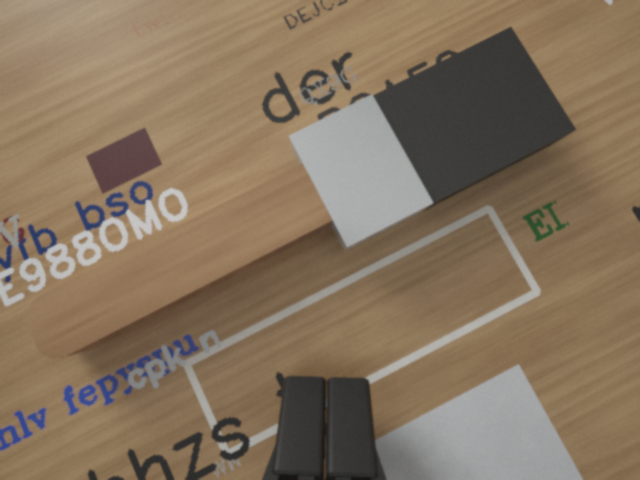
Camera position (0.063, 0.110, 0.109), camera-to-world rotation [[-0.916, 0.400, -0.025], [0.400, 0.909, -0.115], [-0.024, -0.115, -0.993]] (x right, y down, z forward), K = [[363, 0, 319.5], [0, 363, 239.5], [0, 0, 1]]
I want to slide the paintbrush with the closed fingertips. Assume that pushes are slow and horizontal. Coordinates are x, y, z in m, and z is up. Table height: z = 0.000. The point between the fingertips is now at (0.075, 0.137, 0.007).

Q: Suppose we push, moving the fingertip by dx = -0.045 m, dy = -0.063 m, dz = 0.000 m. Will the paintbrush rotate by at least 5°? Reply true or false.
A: true
